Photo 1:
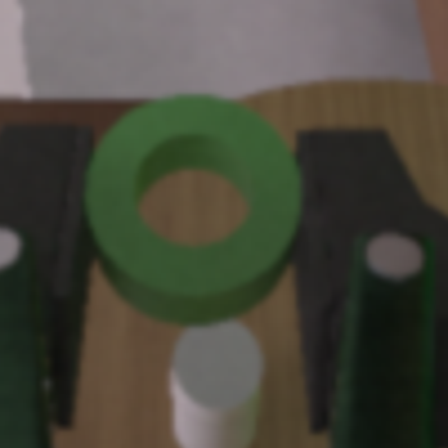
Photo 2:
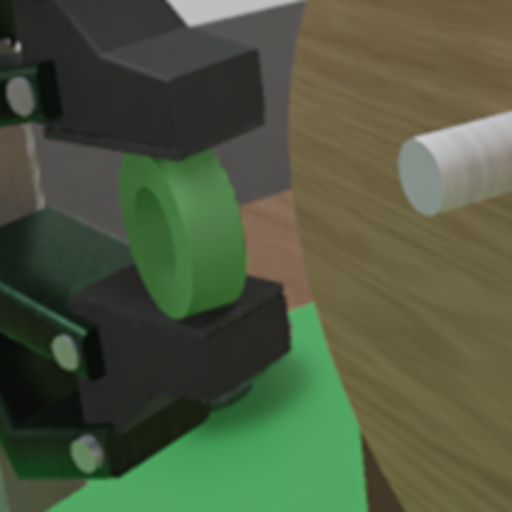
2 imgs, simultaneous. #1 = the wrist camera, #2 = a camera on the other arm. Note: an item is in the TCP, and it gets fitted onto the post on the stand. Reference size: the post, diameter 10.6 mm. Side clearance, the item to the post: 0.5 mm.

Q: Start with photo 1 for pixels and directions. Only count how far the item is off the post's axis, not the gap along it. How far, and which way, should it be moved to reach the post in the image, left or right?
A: 3.1 mm right

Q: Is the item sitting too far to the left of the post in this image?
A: Yes

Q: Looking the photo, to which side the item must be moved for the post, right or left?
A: Right

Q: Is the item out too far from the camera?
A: Yes

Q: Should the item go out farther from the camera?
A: No
